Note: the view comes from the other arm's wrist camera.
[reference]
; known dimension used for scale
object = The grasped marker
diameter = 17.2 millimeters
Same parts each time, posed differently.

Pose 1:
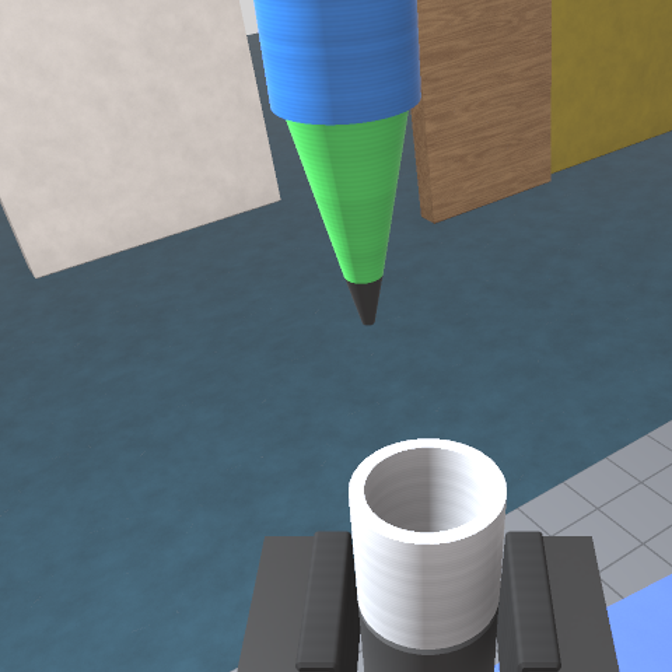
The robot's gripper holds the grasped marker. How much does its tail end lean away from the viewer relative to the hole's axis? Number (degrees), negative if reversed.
-2
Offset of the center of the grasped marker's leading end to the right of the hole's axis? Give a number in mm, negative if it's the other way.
-7.5
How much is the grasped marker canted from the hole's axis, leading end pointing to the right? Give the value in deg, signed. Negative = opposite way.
2

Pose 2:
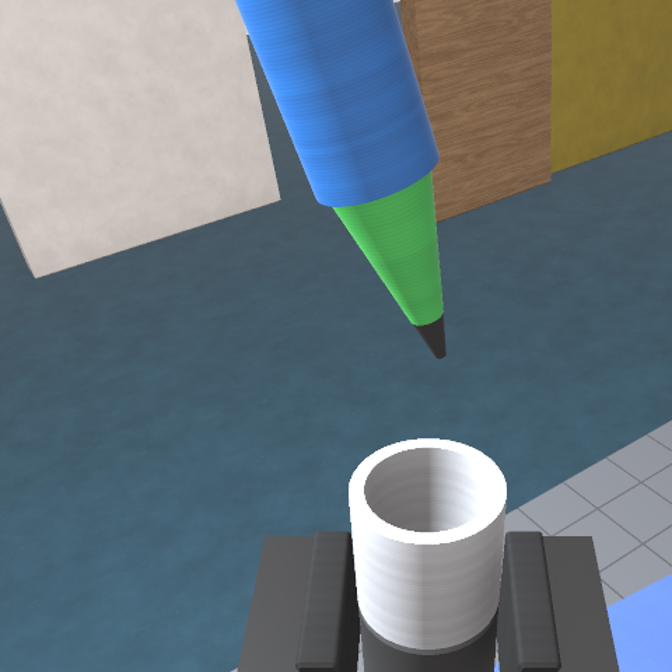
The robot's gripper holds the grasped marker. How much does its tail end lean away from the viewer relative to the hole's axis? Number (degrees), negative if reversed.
-1
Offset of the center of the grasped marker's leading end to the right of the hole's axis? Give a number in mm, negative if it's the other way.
2.0
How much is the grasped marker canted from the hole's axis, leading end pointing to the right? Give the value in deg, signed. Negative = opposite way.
17
